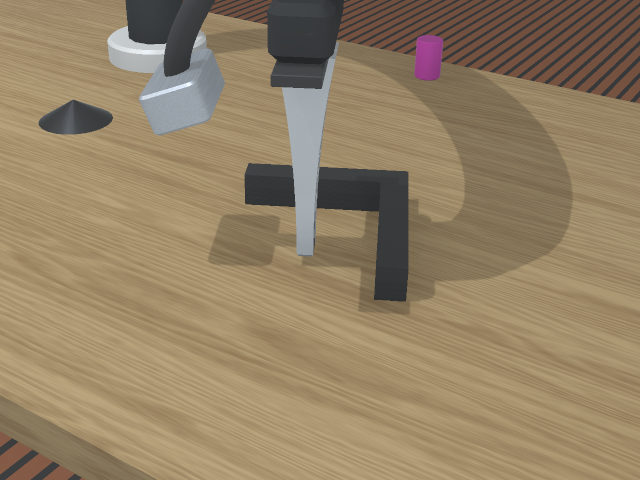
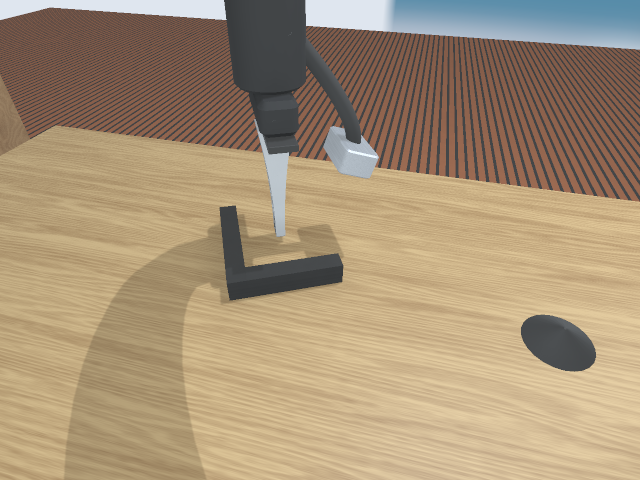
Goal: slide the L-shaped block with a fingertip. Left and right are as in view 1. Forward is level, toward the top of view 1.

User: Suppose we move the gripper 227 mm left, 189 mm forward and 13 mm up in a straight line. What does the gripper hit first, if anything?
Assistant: Nothing
